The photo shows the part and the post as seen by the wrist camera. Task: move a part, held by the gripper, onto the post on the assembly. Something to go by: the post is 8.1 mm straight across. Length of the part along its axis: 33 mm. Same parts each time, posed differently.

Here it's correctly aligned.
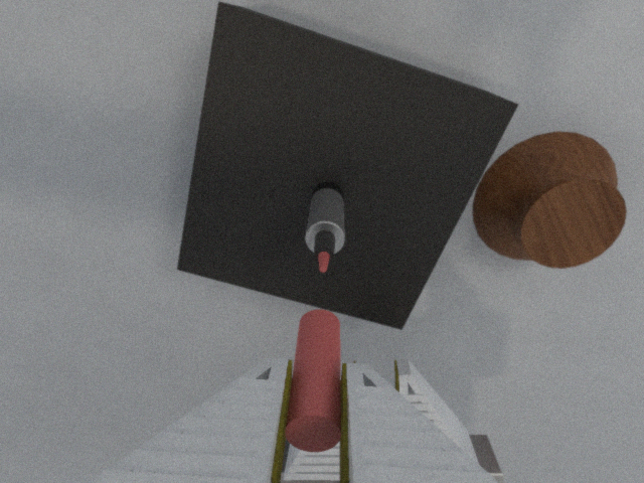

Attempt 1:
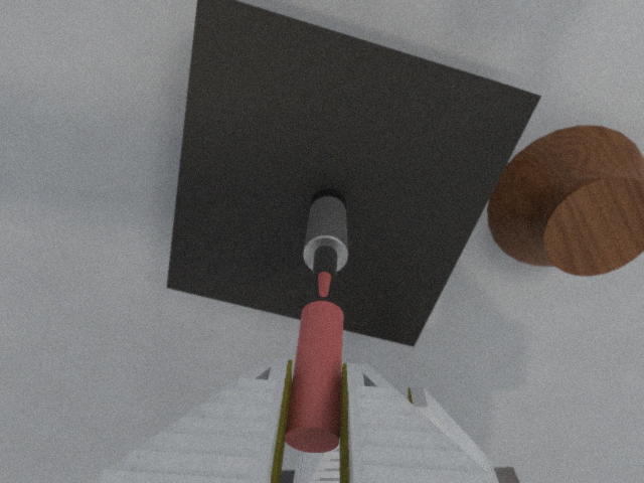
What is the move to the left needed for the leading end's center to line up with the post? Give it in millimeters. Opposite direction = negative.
0
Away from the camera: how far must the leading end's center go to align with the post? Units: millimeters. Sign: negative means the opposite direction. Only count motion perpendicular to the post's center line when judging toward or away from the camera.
0
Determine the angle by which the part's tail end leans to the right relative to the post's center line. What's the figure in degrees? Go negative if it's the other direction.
-1

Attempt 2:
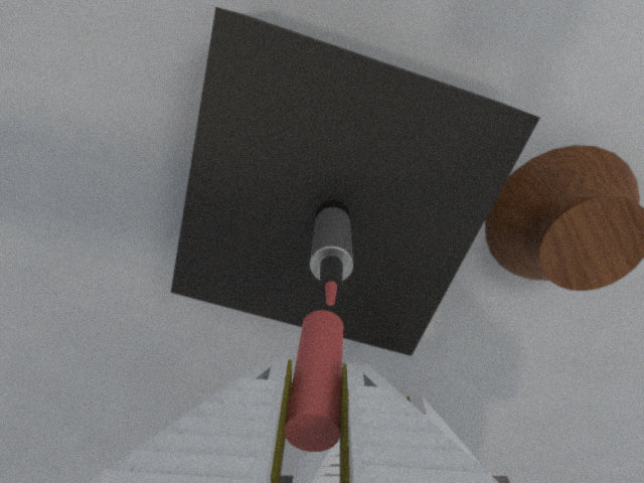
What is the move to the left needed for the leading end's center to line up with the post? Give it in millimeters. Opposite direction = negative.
-2
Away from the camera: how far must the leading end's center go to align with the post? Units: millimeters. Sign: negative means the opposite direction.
0
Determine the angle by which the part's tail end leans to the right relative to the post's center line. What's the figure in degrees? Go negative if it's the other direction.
-2

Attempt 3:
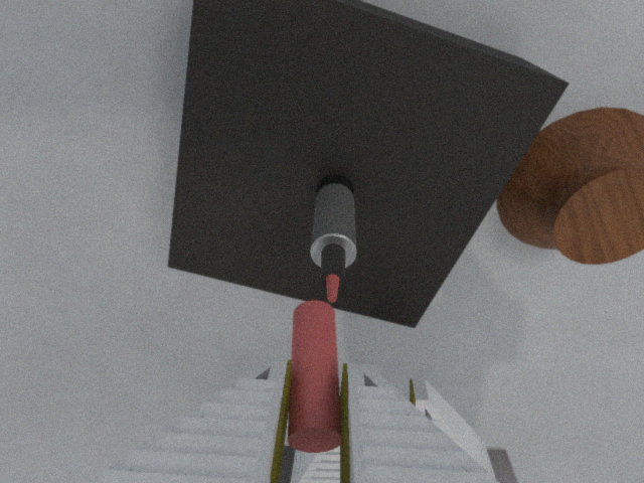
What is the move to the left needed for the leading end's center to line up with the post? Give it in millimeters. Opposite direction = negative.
-5
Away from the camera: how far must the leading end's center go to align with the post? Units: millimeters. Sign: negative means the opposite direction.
+1
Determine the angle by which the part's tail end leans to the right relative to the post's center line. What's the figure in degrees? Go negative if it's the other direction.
+4

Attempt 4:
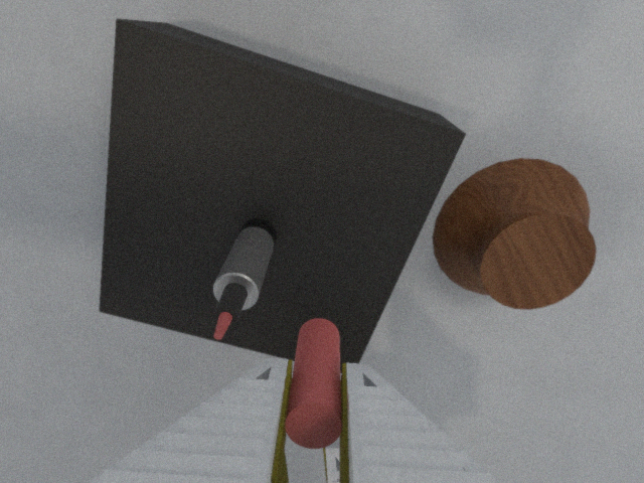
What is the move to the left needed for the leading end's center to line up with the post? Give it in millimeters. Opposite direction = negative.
+27
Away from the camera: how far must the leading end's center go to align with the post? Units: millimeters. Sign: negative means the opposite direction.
+9
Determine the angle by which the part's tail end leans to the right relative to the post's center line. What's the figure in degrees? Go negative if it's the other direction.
-2

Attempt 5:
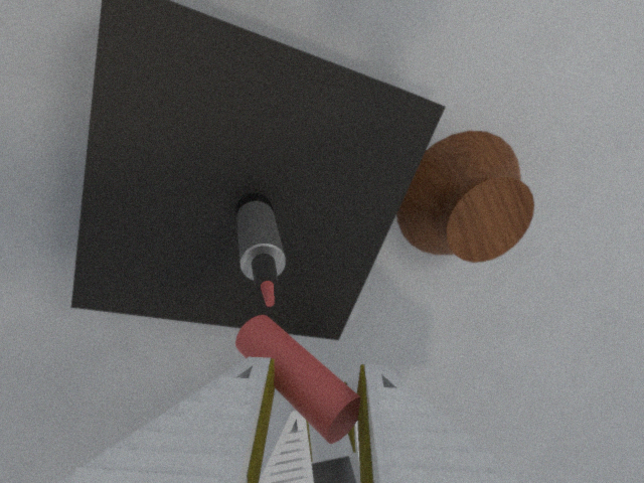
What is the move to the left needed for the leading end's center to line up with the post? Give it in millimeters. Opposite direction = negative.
-5
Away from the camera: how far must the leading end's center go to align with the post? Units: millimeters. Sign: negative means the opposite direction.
+1
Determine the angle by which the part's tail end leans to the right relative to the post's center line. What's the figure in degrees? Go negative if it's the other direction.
+31

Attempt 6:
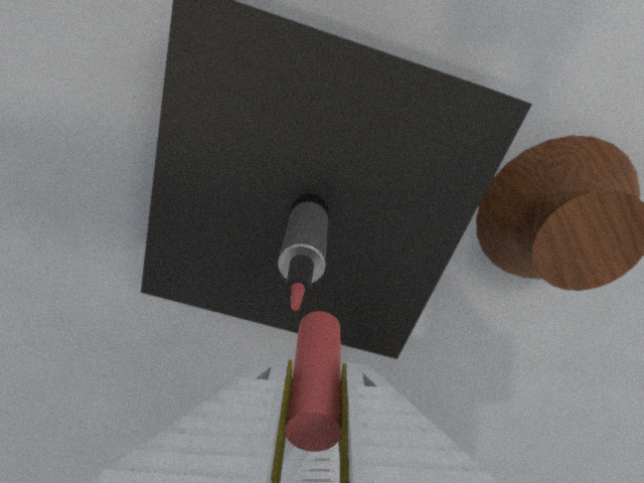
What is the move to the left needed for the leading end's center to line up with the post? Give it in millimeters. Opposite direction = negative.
+7
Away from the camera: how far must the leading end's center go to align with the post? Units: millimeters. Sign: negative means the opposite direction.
-5
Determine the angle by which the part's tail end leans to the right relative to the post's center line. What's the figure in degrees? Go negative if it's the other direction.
0

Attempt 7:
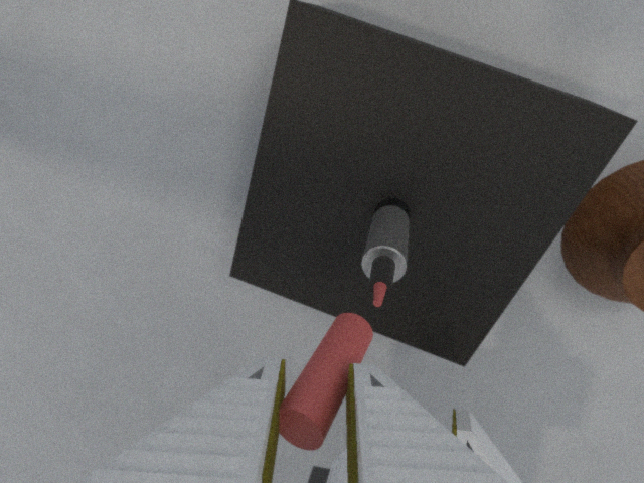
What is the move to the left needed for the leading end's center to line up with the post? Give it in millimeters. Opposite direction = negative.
-5
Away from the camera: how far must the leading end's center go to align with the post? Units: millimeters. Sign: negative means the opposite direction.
-1
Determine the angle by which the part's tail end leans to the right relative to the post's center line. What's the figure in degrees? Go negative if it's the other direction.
-11
